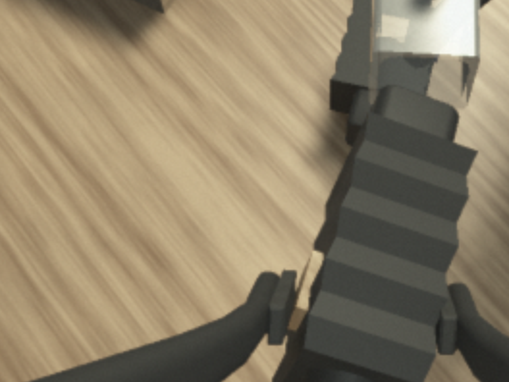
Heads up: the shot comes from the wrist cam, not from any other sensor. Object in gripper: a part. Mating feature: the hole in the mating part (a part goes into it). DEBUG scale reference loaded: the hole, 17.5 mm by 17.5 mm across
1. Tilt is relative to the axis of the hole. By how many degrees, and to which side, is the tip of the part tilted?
11.2° to the right
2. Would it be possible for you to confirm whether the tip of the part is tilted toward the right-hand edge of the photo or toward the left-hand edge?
It is tilted toward the right-hand edge.
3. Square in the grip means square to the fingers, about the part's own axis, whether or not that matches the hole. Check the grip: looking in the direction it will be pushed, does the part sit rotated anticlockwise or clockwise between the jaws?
It sits rotated clockwise between the jaws.
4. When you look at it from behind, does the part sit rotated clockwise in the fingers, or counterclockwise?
clockwise
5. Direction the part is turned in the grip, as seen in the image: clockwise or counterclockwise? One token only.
clockwise
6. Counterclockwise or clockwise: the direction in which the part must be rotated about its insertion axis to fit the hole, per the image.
counterclockwise
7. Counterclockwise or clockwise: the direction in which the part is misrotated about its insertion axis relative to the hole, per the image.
clockwise
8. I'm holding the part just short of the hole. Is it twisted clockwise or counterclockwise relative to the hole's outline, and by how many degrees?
Clockwise, 11.9 degrees.
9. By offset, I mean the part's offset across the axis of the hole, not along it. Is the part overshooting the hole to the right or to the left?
left
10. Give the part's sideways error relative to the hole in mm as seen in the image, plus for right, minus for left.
-1.9 mm
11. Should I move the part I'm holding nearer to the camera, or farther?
I should move it farther.
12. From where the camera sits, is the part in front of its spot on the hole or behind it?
in front
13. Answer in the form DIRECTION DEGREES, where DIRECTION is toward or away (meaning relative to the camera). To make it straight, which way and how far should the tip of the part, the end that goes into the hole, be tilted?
toward 8.7
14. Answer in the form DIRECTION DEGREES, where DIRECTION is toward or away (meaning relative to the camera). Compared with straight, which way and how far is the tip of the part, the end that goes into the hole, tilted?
away 8.7
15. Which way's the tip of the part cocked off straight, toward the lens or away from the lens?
Away
